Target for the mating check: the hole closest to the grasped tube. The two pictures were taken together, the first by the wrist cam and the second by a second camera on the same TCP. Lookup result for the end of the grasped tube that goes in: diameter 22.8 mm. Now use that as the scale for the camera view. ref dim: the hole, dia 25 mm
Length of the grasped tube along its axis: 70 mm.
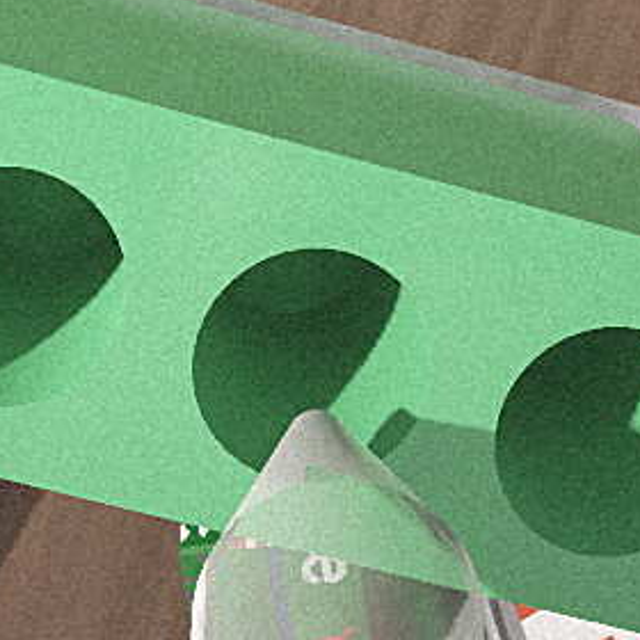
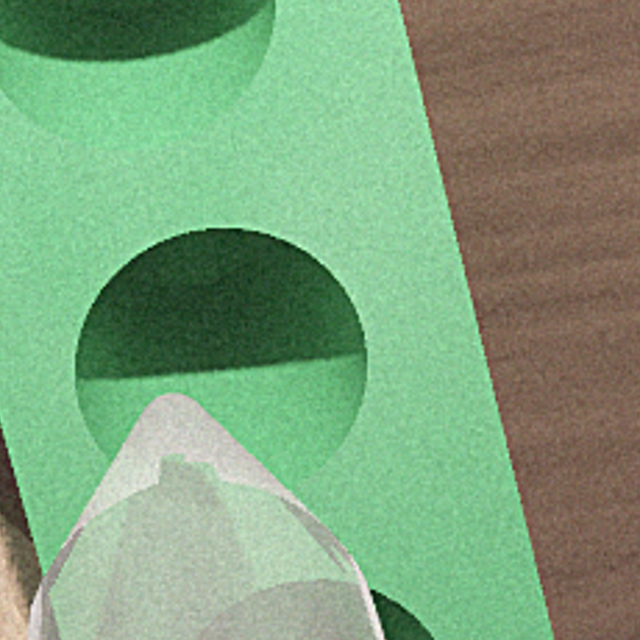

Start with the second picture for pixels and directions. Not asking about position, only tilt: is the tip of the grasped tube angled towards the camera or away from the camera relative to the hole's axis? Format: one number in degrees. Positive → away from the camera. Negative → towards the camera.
2
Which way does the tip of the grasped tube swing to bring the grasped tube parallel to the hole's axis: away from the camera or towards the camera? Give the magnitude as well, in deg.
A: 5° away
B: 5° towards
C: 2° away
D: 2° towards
D
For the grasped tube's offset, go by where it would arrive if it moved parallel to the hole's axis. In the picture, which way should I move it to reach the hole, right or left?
right
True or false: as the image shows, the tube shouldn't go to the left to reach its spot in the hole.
True
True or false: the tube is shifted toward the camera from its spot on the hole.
False
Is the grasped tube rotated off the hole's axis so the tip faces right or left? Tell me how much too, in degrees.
Right, 1°
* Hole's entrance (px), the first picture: [313, 366]
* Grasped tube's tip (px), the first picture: [316, 437]
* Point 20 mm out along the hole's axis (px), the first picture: [342, 518]
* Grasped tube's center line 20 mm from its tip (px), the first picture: [337, 614]
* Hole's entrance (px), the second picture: [221, 368]
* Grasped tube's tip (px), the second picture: [173, 427]
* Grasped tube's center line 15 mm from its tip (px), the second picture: [193, 580]
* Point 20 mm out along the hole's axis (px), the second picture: [266, 572]
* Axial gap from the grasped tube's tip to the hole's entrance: 3 mm
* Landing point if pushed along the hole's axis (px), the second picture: [169, 398]
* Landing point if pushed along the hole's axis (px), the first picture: [312, 414]
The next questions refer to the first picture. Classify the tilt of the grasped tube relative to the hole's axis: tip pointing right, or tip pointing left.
Right
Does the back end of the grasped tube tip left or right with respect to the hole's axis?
Left
